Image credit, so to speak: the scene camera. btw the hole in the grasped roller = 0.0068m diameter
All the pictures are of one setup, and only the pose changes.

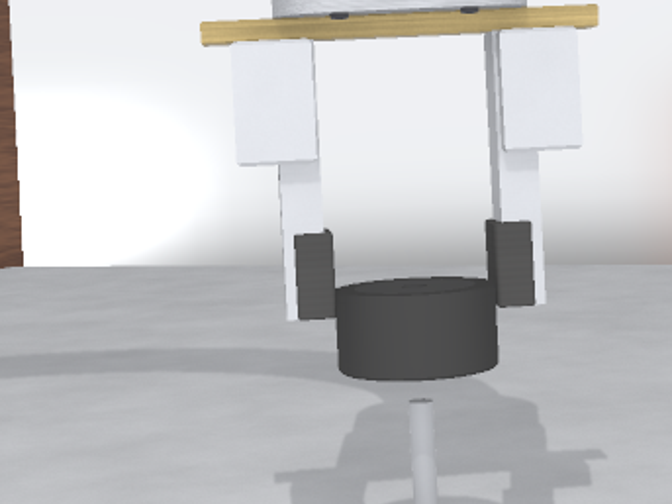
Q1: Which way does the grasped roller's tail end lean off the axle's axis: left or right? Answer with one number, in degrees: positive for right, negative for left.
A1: 0

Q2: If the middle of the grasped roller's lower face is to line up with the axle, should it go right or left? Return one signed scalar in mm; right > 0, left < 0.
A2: 0.0

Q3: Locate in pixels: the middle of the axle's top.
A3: (420,400)

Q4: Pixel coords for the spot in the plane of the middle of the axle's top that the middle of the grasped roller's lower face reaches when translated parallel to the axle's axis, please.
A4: (420,400)

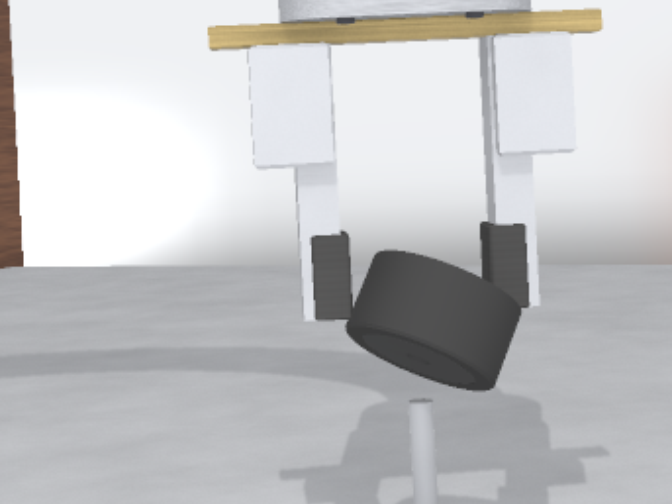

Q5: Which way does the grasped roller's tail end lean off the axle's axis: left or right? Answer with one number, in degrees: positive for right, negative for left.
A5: 24

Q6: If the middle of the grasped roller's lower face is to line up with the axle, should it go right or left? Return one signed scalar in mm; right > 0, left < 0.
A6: 0.0

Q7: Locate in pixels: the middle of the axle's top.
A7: (420,400)

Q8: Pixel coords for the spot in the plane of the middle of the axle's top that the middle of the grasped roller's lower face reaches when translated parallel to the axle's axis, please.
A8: (420,401)

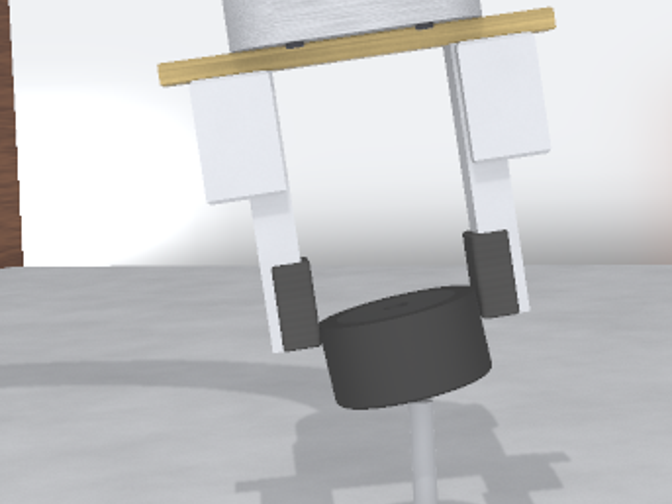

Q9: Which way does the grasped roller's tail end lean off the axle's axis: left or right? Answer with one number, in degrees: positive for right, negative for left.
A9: -10

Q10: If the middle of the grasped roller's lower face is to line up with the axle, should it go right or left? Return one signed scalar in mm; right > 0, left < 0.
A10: 1.4

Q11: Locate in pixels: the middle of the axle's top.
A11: (420,400)

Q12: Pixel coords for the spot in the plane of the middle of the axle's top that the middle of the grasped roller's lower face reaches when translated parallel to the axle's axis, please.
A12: (415,401)

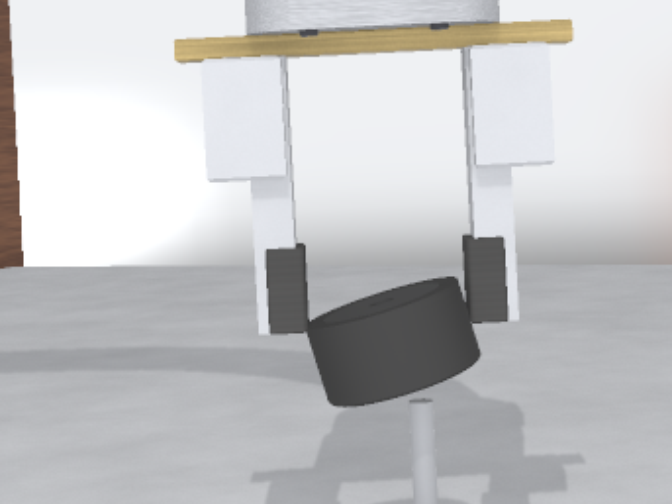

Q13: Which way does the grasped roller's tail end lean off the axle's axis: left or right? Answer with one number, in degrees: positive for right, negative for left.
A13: -14

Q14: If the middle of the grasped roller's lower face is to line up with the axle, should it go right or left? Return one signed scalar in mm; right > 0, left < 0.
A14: 3.7

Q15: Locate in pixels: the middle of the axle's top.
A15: (420,400)

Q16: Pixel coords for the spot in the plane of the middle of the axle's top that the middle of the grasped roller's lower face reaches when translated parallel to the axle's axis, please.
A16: (406,400)

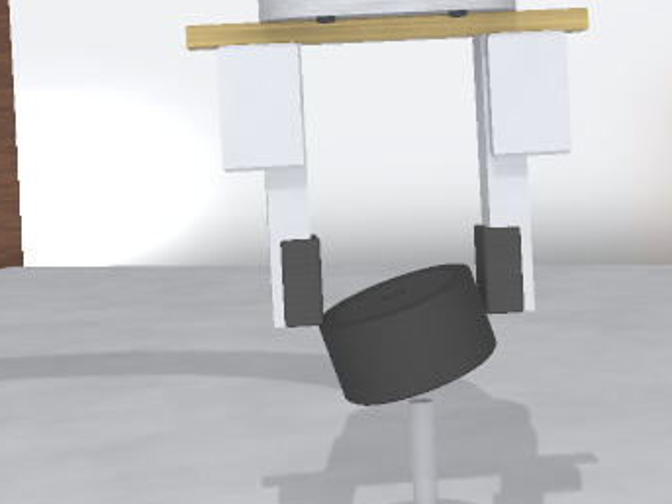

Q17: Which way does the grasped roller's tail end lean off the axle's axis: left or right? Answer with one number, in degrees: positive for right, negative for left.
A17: -17

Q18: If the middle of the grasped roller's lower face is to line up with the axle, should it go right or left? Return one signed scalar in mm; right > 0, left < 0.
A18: -0.6

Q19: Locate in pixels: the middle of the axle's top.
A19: (420,400)

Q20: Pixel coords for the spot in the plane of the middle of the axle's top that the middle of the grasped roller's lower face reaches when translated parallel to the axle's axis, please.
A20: (422,402)

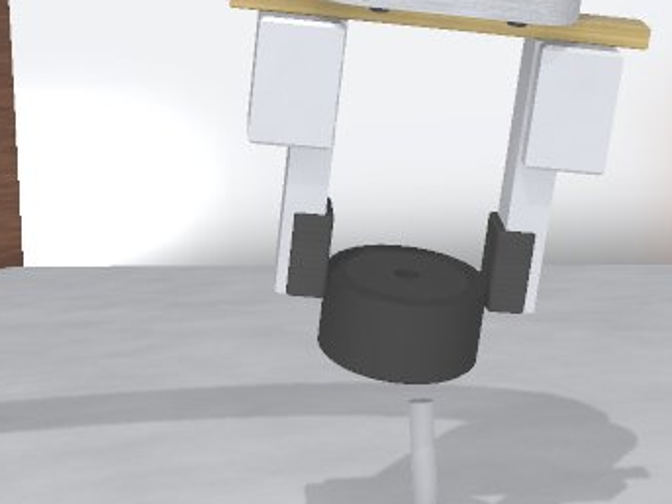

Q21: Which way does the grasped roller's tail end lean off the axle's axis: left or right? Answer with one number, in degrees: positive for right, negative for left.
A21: 10

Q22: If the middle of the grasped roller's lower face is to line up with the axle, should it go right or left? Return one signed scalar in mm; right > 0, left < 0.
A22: 5.7

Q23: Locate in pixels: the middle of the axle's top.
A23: (420,400)

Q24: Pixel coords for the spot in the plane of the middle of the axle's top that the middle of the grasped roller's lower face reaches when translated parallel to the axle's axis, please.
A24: (399,400)
